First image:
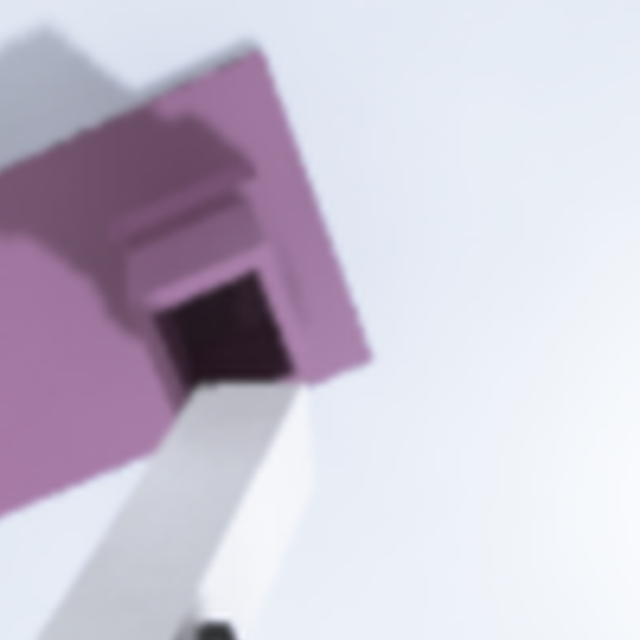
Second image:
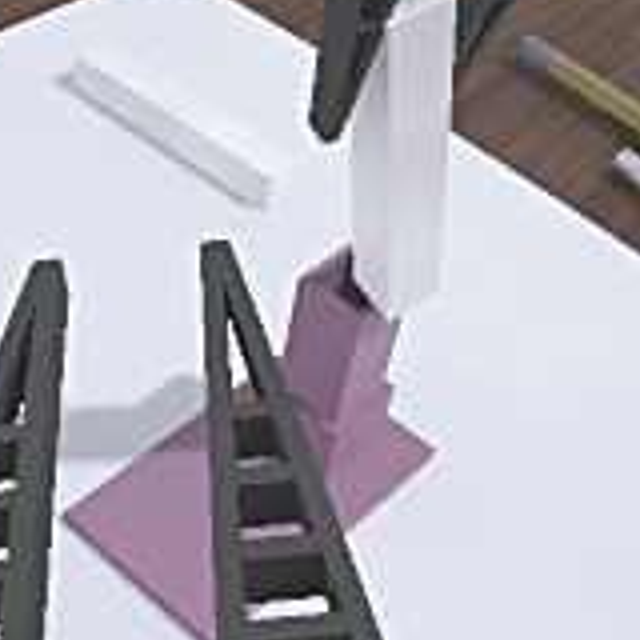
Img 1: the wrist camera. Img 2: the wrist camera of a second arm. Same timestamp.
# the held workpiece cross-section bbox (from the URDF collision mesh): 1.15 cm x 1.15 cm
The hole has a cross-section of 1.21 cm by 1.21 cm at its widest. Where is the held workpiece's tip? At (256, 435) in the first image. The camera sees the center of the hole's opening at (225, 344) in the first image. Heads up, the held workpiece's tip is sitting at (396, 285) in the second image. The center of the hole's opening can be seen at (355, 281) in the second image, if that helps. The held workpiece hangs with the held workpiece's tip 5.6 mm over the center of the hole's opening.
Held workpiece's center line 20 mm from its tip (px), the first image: (212, 517)
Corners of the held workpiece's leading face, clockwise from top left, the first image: (199, 386), (305, 382), (313, 483), (211, 485)
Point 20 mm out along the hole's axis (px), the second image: (373, 202)
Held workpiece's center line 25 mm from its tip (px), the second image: (397, 205)
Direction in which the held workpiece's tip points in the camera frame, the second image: [0.14, 0.50, 0.85]
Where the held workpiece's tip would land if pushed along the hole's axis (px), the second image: (390, 306)
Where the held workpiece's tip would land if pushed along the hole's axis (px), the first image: (253, 420)

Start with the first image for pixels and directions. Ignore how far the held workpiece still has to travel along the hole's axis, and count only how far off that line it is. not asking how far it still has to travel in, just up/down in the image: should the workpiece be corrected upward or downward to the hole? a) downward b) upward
b

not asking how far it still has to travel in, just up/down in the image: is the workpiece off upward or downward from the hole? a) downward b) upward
a

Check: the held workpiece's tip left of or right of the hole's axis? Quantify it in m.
0.0034 m right

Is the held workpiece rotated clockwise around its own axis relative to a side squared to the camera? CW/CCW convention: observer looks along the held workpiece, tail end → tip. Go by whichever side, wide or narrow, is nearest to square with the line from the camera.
No

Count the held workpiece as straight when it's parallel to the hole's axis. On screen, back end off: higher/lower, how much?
Lower, 7°

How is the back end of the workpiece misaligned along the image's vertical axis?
Tilted down

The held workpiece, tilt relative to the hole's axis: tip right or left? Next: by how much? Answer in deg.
16 deg right

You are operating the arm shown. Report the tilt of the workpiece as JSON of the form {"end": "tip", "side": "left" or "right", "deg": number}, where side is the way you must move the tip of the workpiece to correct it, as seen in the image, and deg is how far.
{"end": "tip", "side": "left", "deg": 16}

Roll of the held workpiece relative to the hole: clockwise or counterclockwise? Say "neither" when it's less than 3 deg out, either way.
Clockwise

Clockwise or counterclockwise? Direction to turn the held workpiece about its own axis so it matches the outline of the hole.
Counterclockwise

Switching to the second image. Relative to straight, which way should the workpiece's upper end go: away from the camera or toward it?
Its upper end should go away from the camera.

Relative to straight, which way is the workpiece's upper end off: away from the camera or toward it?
Its upper end is off toward the camera.

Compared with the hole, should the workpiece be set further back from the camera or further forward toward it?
Further back

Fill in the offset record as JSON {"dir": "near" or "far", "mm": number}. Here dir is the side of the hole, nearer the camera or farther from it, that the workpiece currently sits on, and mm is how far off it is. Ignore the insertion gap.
{"dir": "near", "mm": 4.5}
